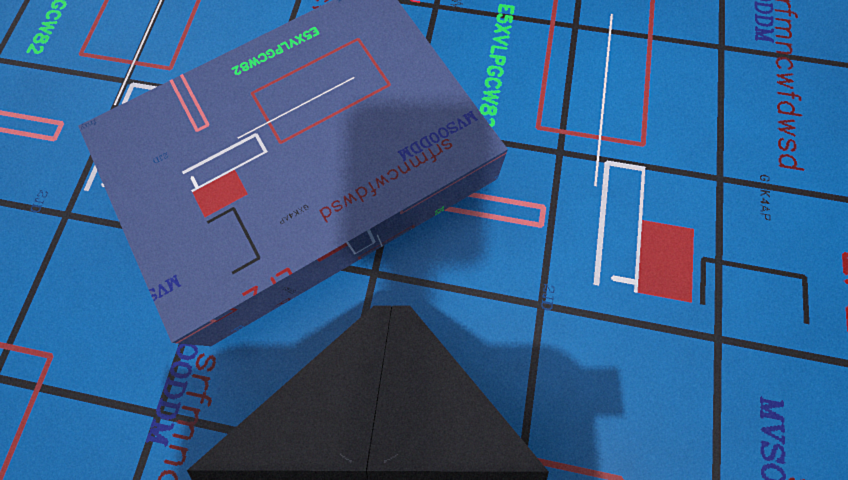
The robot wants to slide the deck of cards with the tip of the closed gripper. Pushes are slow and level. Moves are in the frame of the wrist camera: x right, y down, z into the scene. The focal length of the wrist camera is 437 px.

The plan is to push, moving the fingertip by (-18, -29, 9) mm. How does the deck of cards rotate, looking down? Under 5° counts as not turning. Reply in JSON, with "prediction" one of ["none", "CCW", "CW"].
{"prediction": "none"}

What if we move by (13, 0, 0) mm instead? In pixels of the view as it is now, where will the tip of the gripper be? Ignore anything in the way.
(442, 320)
